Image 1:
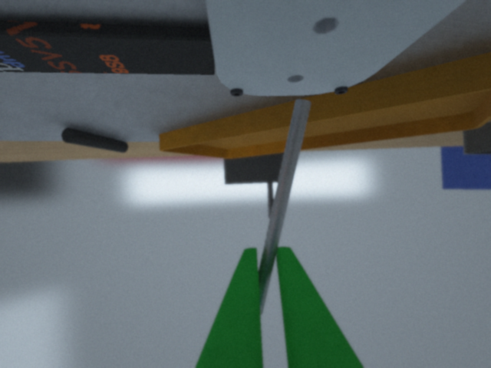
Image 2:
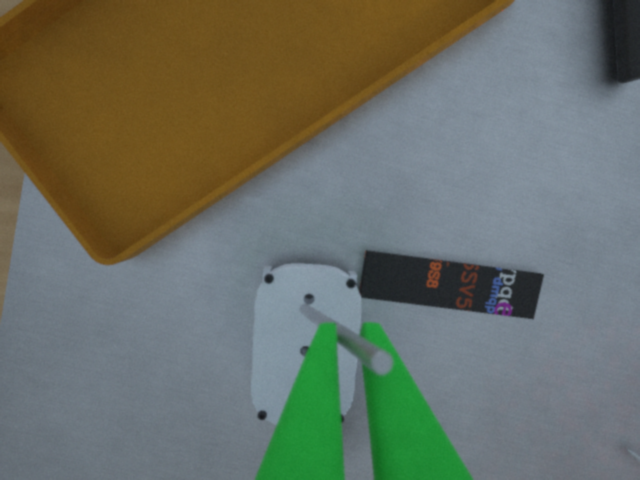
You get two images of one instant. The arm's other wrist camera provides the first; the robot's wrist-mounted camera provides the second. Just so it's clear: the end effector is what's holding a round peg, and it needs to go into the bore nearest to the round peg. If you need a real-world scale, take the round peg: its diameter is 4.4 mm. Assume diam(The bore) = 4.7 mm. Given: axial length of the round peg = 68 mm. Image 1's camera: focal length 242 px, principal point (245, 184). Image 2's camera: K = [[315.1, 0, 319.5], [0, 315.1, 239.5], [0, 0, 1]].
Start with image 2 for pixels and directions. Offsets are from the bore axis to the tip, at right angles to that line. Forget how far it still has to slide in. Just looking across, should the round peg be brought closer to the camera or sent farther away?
closer
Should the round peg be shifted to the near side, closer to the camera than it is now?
Yes
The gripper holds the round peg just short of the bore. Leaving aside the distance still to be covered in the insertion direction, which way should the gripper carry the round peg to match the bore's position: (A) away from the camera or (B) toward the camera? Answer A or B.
B
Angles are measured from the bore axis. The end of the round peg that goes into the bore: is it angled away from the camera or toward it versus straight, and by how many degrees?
Away from the camera, 11°
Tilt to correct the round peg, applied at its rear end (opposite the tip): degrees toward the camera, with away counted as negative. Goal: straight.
-11°
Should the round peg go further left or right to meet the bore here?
right
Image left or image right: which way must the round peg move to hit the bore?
Image right
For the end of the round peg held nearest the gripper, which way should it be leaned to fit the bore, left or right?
left
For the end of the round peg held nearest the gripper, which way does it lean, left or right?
right
